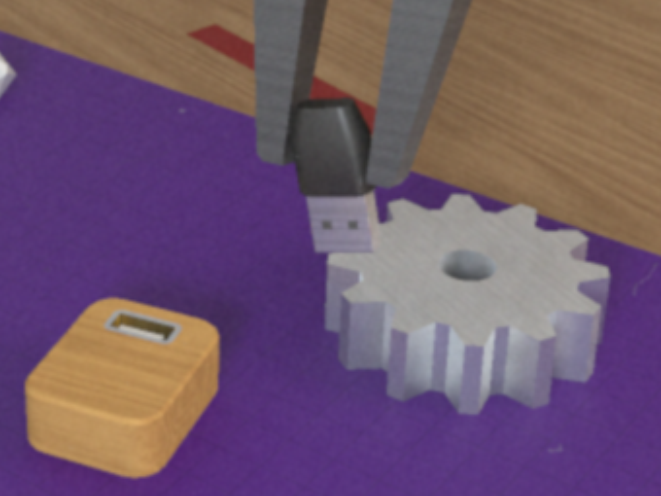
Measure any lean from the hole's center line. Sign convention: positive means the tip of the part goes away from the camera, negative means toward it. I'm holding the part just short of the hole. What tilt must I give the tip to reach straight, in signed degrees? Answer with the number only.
10
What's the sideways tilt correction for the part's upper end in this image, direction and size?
Right, 10°
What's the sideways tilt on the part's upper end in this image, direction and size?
Left, 10°
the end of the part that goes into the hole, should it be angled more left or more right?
left
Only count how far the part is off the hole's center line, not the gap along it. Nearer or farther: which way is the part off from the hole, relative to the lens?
Nearer
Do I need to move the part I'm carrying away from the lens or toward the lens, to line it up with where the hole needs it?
I need to move it away from the lens.
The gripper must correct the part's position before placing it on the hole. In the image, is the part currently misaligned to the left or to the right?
To the right
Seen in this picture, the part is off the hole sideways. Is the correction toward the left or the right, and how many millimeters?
Toward the left, 39.9 mm
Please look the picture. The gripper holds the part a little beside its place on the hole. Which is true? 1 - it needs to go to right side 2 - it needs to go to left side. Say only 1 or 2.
2
